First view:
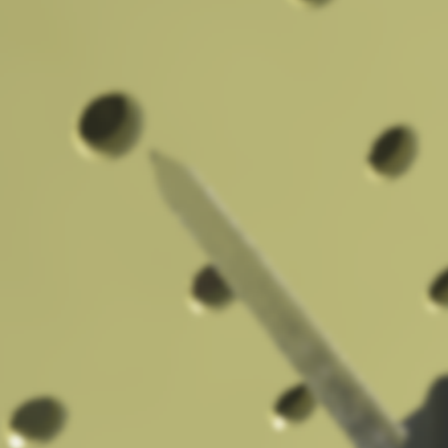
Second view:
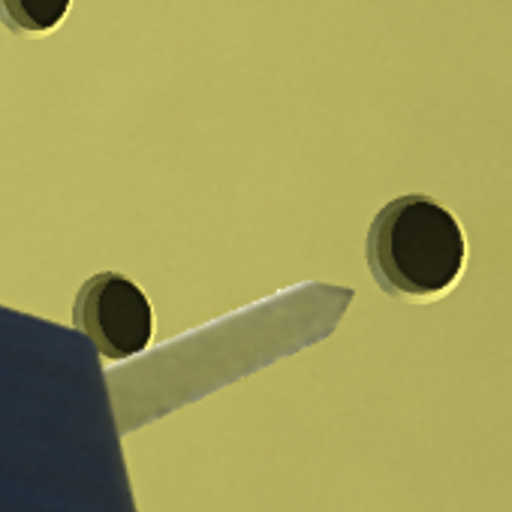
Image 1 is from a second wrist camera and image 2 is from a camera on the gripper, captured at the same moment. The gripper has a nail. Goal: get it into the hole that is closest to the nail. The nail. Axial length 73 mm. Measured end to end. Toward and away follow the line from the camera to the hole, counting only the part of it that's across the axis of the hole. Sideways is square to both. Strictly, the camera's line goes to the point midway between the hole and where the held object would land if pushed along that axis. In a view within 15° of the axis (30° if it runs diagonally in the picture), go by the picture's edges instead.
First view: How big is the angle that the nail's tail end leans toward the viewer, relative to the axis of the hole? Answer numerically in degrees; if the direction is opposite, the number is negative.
2

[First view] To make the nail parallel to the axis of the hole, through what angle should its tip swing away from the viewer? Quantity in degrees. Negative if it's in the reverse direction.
-2

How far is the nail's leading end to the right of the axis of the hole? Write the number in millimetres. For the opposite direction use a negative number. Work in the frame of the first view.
1.6

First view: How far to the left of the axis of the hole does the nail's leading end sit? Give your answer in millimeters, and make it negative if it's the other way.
-1.6

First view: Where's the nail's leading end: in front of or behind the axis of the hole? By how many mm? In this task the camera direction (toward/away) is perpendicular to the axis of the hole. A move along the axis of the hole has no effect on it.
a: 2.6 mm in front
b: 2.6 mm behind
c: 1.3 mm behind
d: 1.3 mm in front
d

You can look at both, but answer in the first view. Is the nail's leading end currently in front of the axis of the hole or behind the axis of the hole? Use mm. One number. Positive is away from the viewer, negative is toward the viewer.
-1.3
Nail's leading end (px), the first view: x=151, y=149
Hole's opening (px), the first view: x=109, y=126
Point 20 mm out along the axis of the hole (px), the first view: x=208, y=241
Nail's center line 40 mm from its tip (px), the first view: x=358, y=413
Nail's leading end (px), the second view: x=350, y=293
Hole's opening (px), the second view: x=416, y=249
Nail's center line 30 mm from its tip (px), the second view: x=126, y=395
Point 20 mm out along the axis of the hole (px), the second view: x=274, y=300
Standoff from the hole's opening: 7.7 mm
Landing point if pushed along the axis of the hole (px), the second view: x=401, y=274
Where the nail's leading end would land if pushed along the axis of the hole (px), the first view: x=114, y=107

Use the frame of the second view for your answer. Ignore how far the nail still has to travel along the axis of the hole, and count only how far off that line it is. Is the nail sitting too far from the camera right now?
Yes
